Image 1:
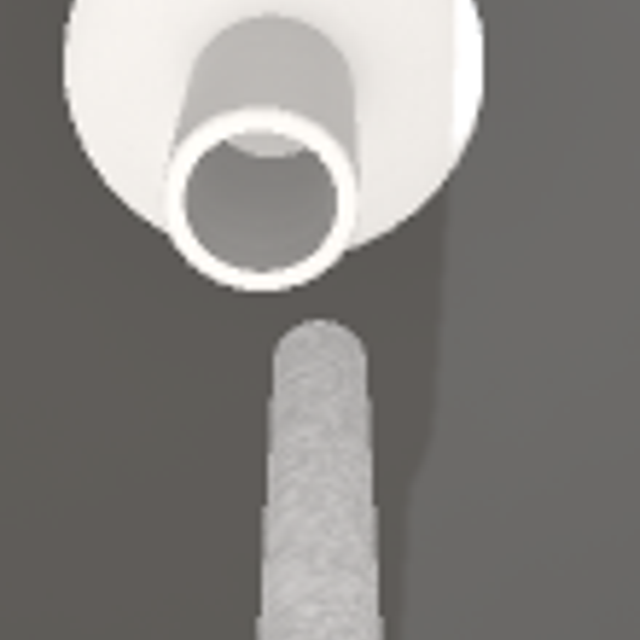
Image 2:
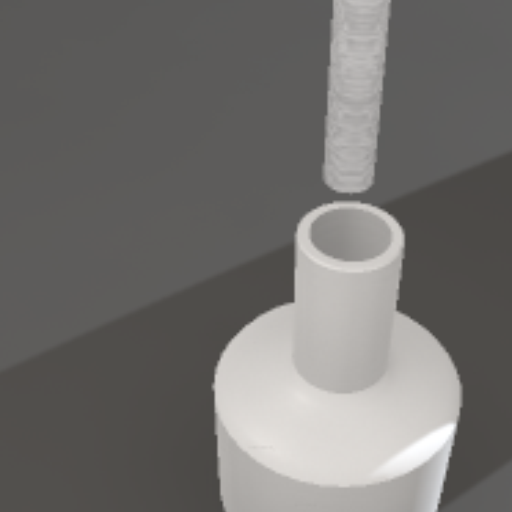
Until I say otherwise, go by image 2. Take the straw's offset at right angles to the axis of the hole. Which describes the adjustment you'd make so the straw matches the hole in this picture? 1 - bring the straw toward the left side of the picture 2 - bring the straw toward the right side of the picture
2

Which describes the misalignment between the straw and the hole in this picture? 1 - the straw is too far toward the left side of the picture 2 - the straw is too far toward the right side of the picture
1

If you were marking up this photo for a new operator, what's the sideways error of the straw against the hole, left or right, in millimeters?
Left, 1.1 mm

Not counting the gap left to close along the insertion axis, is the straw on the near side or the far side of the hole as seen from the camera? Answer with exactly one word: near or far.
near
